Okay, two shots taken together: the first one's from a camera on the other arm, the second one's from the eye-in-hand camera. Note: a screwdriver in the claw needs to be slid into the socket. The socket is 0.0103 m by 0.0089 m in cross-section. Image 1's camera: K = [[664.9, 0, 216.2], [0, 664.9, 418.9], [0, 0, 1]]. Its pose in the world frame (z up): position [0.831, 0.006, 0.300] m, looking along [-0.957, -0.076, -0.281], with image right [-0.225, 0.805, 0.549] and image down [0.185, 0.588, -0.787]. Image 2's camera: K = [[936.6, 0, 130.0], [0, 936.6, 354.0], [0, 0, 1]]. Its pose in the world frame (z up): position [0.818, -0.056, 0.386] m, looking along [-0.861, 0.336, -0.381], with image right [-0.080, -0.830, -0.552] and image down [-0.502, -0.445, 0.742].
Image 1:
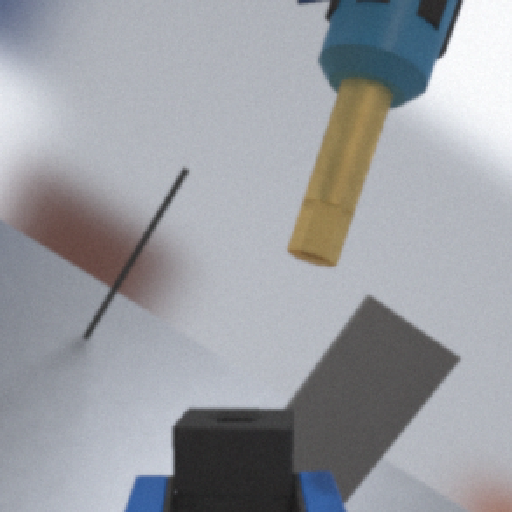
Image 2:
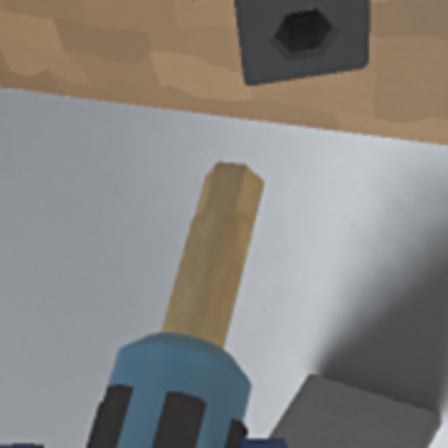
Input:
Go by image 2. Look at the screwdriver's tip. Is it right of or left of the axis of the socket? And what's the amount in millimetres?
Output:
14.2 mm left
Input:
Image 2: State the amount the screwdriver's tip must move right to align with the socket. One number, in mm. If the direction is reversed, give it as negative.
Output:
14.2
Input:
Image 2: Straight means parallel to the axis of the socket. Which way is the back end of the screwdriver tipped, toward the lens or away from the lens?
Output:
Away from the lens
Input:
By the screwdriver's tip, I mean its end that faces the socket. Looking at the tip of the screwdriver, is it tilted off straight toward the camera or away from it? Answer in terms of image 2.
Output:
Toward
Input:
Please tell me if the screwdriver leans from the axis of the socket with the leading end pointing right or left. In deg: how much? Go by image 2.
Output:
17.6 degrees right
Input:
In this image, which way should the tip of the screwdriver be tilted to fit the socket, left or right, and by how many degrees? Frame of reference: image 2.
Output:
Left, 17.6 degrees
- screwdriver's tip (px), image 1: (310, 260)
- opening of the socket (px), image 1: (236, 416)
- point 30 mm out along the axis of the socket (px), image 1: (236, 264)
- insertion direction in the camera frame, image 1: [0.01, 0.98, 0.19]
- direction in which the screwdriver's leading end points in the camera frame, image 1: [-0.30, 0.95, 0.12]
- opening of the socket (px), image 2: (304, 35)
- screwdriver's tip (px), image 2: (235, 176)
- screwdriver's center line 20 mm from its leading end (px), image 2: (207, 284)
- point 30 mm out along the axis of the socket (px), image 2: (324, 164)
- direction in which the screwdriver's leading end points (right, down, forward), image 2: [0.26, -0.90, 0.35]
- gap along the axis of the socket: 30.5 mm
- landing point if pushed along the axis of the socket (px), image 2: (223, 45)
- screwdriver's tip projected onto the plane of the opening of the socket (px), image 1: (307, 418)
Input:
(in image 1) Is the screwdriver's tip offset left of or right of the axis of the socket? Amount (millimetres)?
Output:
14.2 mm right
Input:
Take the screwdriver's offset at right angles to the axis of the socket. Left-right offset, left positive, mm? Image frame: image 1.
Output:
-14.2 mm
